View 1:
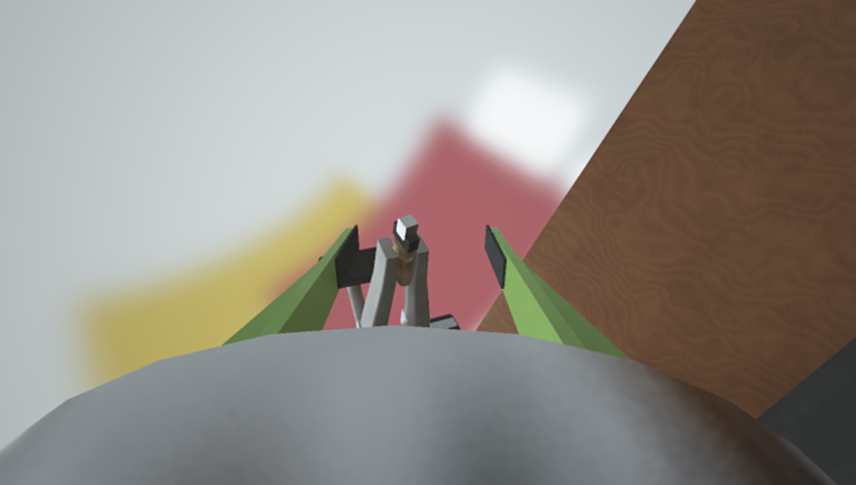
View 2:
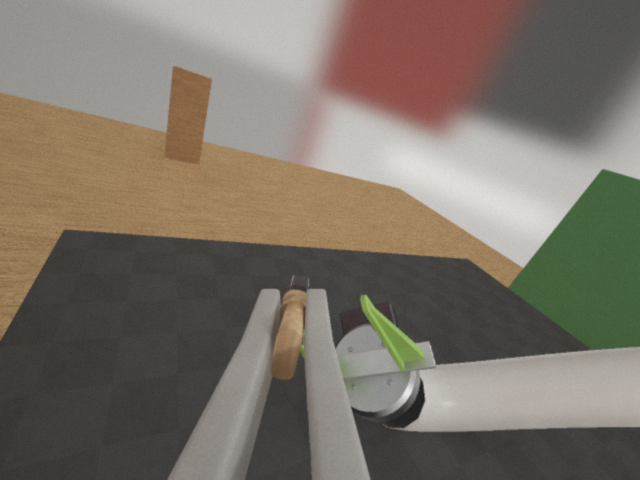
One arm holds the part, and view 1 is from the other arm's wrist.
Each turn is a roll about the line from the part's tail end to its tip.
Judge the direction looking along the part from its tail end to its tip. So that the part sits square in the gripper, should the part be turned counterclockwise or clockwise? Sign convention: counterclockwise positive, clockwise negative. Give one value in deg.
12

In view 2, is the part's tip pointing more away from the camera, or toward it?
away

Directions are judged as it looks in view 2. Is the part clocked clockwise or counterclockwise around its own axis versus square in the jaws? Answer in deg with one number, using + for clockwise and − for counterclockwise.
12

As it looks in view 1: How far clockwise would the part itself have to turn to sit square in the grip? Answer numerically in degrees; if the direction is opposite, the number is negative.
12

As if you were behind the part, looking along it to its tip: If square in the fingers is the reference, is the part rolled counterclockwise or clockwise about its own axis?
clockwise
